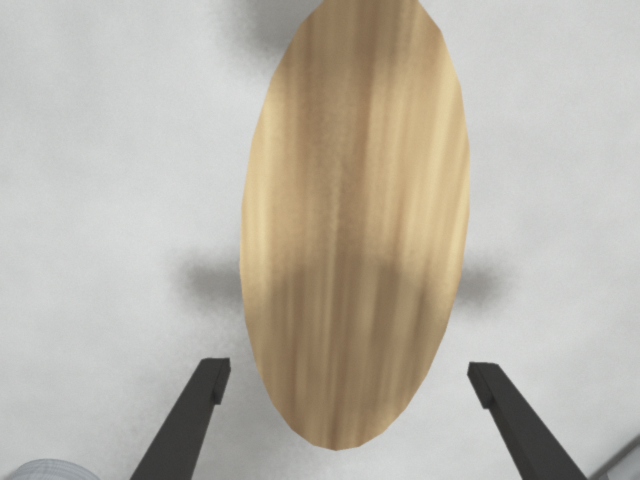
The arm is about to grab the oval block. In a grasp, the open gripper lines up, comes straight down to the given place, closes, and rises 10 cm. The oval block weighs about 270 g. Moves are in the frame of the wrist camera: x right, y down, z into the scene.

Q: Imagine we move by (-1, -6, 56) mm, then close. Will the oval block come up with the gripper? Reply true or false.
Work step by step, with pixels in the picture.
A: Open fingertips: (255, 313) and (419, 316)
Their height above the table: 9 mm
Way in: clear.
The fingers overlap it by 35 mm from their tips.
Width at the pads: 66 mm
Once gripped, the pads press on it about 10° from head-on.
Weight: about 270 g
Center of mass: (346, 246), 40 mm horizontally from the middle of where it's gripped
The pads can hold that.
Answer: true

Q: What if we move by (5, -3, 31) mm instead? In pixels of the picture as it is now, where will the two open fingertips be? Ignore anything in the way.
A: (261, 331) and (452, 334)

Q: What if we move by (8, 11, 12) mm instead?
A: (261, 384) and (478, 387)
